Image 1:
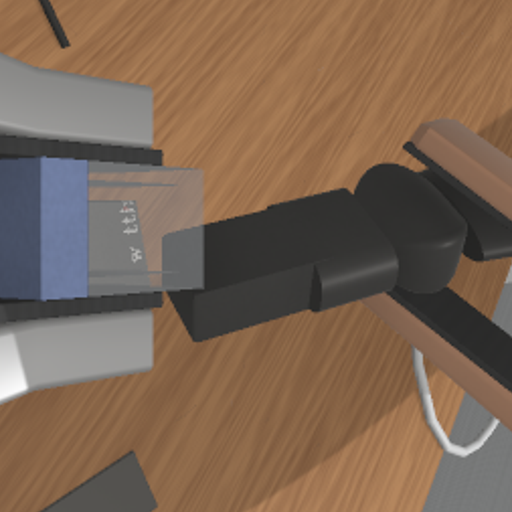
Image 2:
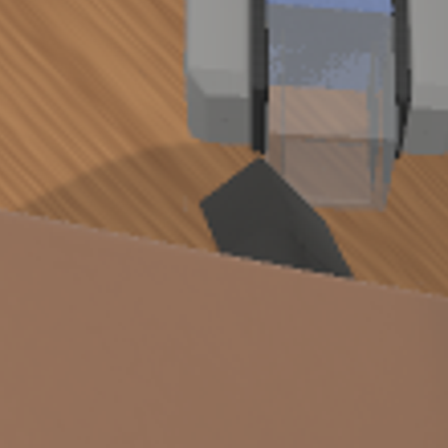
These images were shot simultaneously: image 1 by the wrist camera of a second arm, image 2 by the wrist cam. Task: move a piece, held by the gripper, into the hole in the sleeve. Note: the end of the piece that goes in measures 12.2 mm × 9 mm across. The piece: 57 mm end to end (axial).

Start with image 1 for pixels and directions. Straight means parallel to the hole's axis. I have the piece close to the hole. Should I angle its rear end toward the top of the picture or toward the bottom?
Bottom
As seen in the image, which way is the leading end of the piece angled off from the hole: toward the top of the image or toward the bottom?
bottom
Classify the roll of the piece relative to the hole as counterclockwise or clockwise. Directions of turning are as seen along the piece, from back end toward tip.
counterclockwise
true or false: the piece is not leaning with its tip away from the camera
false
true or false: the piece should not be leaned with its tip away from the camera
true
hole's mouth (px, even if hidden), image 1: (150, 228)
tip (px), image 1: (177, 289)
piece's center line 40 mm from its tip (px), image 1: (429, 220)
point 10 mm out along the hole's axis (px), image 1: (204, 228)
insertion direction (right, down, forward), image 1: [-0.52, 0.00, -0.85]
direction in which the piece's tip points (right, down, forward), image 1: [-0.85, 0.23, -0.47]
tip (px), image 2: (261, 208)
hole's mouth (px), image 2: (330, 174)
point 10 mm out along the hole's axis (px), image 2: (331, 247)
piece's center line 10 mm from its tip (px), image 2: (283, 254)
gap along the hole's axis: 5.0 mm
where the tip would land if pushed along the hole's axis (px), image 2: (261, 172)
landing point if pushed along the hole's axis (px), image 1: (149, 291)
